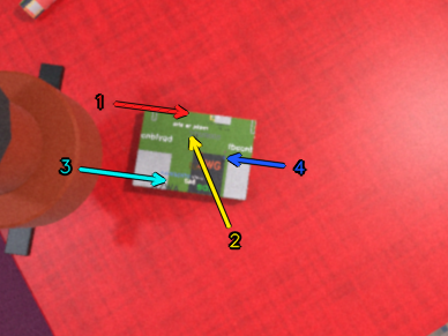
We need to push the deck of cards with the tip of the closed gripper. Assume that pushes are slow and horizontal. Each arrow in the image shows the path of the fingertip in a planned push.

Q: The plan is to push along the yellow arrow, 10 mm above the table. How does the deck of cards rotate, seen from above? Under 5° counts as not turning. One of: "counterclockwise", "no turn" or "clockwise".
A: counterclockwise
